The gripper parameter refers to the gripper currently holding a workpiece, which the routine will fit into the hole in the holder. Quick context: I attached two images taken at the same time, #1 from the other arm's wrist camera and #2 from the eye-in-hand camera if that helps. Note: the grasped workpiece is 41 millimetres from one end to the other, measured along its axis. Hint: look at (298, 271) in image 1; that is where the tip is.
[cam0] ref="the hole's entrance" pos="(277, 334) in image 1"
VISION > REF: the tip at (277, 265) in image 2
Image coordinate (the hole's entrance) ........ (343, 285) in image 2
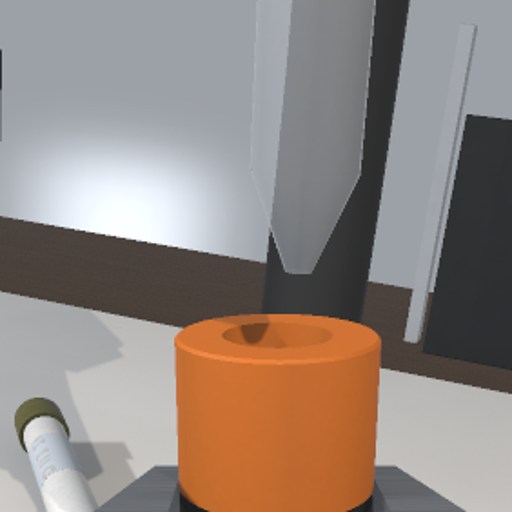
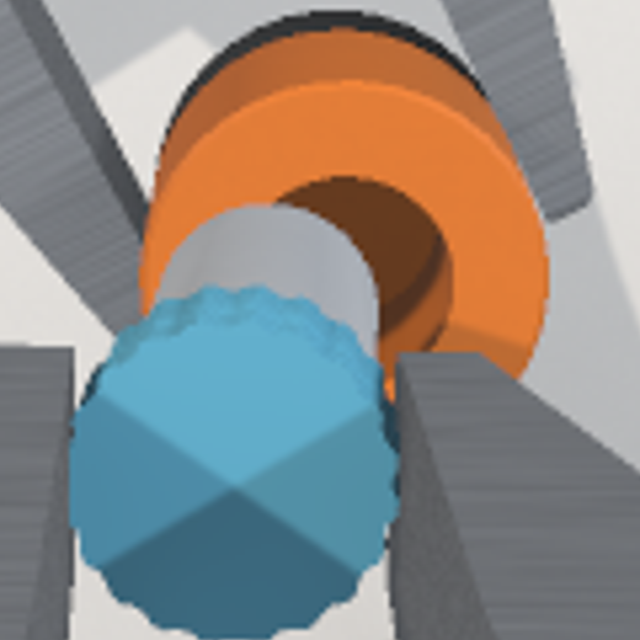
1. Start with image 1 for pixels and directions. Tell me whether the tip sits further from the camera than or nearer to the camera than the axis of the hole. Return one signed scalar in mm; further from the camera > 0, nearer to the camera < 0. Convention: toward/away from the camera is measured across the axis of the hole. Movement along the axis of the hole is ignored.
-4.6
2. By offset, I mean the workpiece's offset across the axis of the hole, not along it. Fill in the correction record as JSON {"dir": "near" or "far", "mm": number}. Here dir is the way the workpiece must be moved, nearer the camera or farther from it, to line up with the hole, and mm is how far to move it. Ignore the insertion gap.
{"dir": "far", "mm": 4.6}
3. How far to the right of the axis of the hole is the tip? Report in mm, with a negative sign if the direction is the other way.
2.3
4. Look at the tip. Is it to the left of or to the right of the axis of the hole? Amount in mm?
right, 2.3 mm
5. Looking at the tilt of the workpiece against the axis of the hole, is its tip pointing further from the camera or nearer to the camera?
further
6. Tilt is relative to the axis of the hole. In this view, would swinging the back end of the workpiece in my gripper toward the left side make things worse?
No
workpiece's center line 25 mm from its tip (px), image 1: (314, 26)
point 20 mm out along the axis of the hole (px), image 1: (279, 159)
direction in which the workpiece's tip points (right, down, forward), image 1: [-0.05, 0.91, 0.40]
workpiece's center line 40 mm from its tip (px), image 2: (230, 477)
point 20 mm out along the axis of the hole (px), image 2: (353, 376)
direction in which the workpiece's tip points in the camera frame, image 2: [0.11, -0.31, 0.95]
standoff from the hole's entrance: 8.3 mm
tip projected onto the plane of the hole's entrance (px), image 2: (277, 232)
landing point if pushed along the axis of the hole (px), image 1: (297, 344)
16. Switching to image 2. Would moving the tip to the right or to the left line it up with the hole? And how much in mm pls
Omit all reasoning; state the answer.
right, 4.1 mm
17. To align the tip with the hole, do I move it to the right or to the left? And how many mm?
right, 4.1 mm
